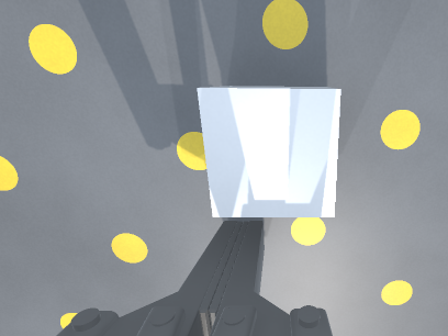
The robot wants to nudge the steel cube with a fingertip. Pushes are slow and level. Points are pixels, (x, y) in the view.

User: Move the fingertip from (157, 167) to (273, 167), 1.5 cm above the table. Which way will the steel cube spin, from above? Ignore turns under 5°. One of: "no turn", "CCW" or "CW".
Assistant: CCW
